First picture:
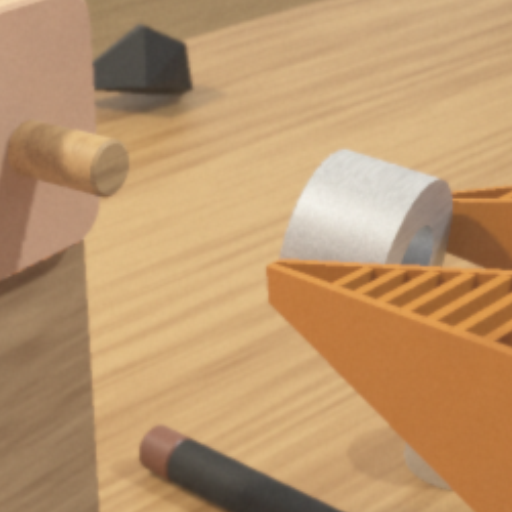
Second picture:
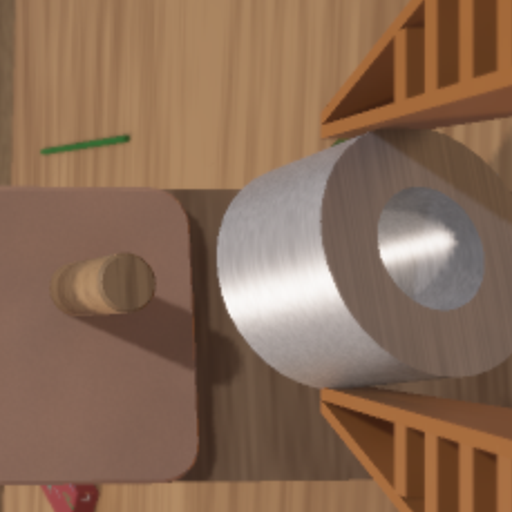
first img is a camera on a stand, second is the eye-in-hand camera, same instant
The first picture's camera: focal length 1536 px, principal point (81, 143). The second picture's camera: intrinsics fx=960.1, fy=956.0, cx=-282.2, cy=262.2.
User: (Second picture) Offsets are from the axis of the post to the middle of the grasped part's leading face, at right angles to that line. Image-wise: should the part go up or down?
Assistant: Up
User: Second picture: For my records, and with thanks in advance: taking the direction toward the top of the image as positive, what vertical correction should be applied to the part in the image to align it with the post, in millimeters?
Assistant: +2 mm
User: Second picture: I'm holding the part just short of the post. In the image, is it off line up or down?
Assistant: down
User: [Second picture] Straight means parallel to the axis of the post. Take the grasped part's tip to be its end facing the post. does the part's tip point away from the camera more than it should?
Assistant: no
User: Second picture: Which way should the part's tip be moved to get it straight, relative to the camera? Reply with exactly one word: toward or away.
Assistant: away
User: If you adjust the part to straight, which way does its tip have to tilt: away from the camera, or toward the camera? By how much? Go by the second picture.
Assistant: Away from the camera, 9 degrees
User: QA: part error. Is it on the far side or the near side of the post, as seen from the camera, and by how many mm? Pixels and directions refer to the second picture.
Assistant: Far side, 1 mm
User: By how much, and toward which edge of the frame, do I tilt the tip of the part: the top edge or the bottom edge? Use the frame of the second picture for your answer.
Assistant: 6° toward the top edge
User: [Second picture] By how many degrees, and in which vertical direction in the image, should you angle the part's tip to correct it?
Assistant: 6° up
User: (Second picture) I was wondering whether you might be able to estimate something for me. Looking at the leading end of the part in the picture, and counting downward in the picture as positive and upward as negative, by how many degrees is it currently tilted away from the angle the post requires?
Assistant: +6°
